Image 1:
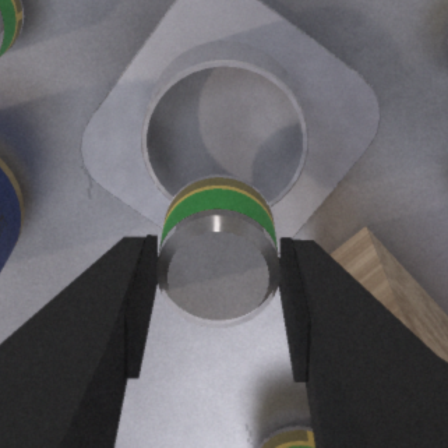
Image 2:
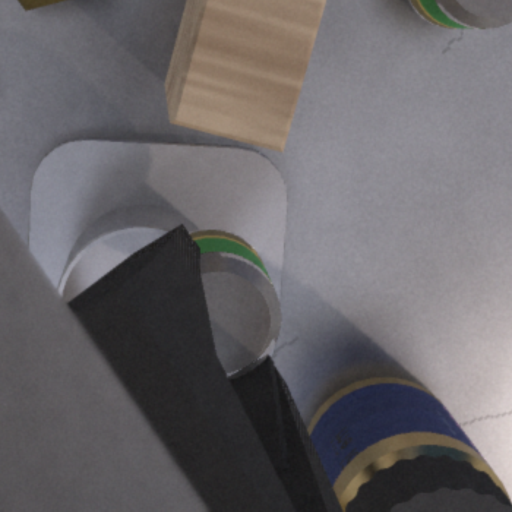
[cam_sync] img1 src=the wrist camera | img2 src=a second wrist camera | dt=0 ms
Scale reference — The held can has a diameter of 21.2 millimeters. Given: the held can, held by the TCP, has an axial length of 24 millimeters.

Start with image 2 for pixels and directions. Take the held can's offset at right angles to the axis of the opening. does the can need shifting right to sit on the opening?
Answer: no
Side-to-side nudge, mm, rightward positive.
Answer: -13 mm
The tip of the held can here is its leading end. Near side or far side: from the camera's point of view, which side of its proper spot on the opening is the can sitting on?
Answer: Near side
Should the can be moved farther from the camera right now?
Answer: Yes
